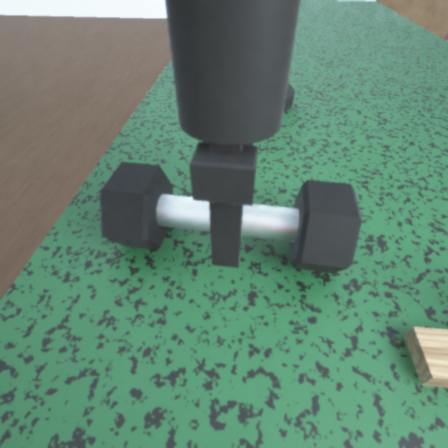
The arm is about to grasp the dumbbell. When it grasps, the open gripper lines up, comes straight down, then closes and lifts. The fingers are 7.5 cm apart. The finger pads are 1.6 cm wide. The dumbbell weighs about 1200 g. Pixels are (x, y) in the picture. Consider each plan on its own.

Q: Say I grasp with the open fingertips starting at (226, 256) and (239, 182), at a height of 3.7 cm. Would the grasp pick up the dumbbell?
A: No

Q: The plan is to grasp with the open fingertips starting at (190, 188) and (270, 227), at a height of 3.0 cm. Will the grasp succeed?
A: No
